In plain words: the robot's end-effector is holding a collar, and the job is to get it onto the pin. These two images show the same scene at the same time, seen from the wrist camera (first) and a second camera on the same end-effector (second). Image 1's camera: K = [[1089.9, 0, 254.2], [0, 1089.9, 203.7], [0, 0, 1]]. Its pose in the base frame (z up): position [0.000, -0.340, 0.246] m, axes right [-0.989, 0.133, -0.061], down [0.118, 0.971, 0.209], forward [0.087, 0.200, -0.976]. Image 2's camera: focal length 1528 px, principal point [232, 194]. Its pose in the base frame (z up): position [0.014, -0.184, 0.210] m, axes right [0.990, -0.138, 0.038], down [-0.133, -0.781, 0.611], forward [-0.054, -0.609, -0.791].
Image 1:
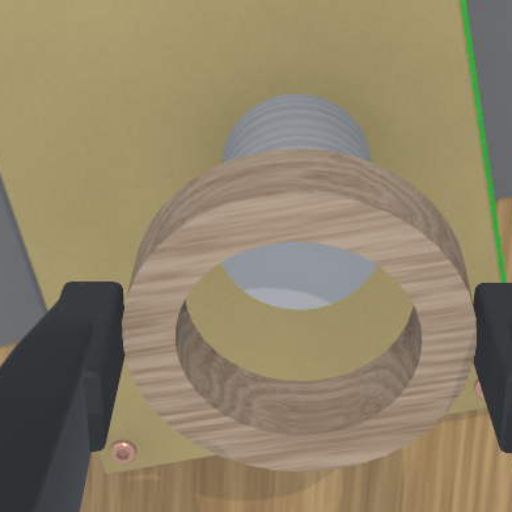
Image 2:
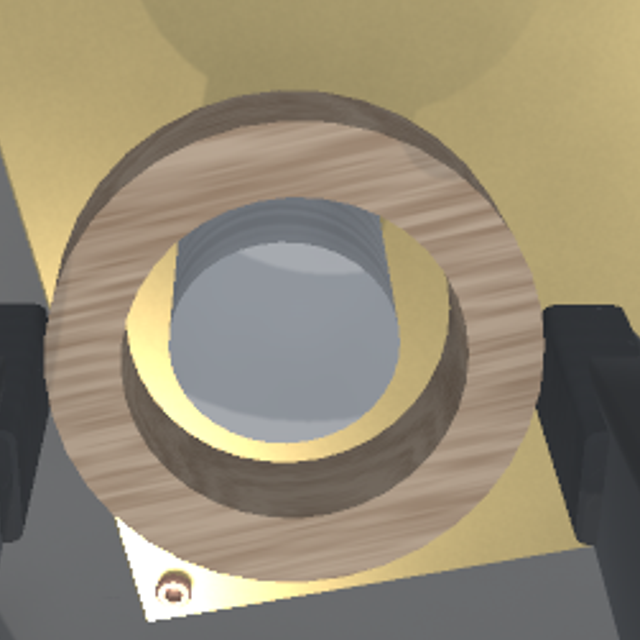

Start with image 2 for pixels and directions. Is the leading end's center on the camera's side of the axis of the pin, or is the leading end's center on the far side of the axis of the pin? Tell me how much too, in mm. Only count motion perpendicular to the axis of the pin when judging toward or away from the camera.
camera's side, 6.8 mm
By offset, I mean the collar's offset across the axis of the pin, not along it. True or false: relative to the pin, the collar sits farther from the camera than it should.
False
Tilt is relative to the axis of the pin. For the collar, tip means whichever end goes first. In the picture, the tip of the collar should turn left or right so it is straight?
right
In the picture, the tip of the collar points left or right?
left
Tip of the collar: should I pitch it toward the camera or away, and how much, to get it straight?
Toward, 7°
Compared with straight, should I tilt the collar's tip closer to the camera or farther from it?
Closer to the camera.
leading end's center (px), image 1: [299, 292]
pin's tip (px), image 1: [300, 235]
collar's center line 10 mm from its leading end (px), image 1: [298, 334]
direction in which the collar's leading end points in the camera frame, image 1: [0.05, -0.53, 0.85]
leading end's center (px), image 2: [287, 316]
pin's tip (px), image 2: [284, 346]
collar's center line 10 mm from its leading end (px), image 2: [293, 354]
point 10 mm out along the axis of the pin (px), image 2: [285, 394]
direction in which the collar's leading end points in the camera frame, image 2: [-0.02, -0.31, 0.95]
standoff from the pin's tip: 5.4 mm
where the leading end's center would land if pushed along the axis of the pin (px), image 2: [286, 292]
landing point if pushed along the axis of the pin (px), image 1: [298, 275]
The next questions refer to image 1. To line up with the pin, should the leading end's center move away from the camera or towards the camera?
towards
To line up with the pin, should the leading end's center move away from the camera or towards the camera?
towards
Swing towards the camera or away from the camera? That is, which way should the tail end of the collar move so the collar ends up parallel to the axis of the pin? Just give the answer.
towards
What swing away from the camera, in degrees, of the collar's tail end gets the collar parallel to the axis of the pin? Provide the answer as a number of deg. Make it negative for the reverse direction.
-7
